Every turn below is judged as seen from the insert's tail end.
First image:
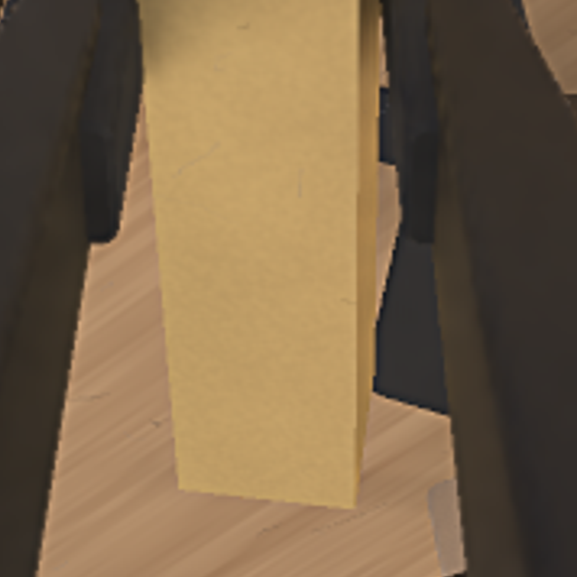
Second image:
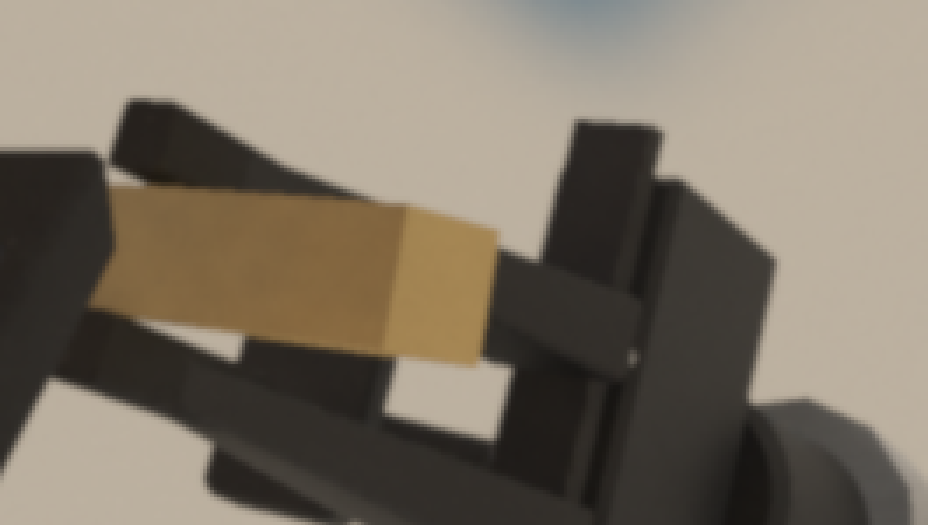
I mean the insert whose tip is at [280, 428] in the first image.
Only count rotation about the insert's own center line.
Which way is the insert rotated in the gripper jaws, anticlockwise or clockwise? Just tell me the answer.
Clockwise
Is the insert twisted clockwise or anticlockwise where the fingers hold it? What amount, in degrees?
Clockwise, 8°
